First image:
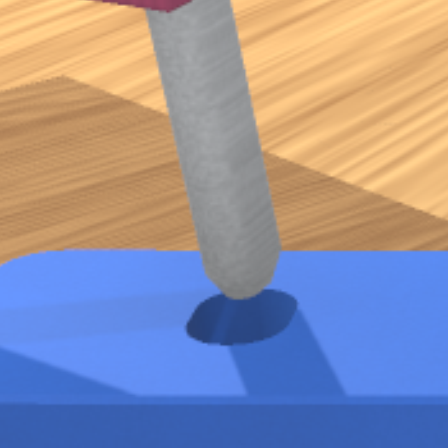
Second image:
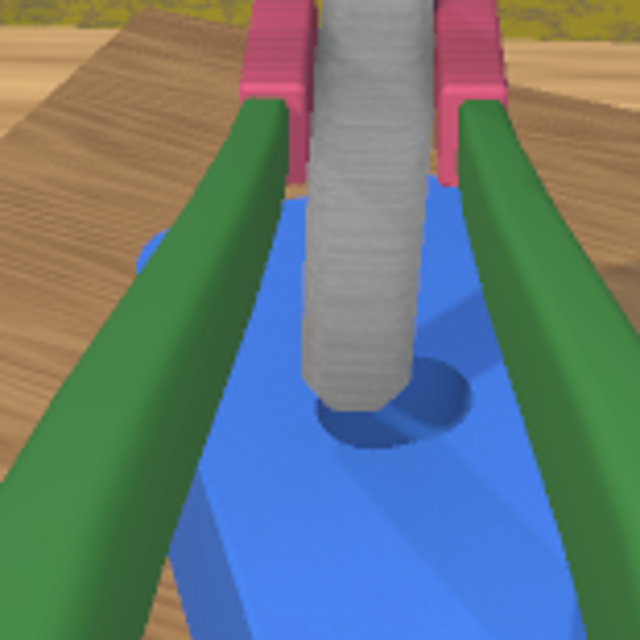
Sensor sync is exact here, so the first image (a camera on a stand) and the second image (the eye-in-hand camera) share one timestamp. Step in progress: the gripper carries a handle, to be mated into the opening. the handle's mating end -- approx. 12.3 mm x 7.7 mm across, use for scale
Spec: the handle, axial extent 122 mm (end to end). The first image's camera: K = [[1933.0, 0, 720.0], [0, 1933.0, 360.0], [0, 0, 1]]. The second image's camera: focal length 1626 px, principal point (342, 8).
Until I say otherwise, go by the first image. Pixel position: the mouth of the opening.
(242, 315)
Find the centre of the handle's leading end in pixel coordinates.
(249, 286)
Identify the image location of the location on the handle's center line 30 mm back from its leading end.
(203, 76)
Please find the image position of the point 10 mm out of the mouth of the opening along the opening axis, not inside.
(234, 246)
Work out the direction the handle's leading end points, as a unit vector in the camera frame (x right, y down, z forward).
[0.08, 0.88, 0.47]
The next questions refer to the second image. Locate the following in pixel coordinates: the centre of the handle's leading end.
(354, 396)
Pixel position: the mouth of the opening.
(394, 401)
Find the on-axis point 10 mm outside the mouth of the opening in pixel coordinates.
(393, 333)
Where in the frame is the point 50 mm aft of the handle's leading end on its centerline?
(377, 25)
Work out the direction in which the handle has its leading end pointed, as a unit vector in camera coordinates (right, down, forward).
[-0.04, 0.84, 0.54]
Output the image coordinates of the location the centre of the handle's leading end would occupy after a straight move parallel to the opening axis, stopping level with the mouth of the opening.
(354, 410)
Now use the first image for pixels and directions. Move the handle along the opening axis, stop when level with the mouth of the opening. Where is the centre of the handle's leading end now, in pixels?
(251, 301)
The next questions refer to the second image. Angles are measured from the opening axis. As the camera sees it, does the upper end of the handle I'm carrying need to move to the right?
No
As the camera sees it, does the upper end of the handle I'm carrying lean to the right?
Yes
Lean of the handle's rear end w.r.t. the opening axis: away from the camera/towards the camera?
Towards
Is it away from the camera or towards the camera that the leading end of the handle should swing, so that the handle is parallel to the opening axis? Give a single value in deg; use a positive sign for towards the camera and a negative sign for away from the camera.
3
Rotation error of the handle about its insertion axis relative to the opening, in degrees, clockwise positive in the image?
+19
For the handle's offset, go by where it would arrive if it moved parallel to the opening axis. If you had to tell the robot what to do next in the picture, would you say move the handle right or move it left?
I'd say move it right.
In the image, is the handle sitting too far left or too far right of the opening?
Left
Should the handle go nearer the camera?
No
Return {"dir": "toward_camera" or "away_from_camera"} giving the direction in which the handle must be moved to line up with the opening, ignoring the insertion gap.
{"dir": "away_from_camera"}
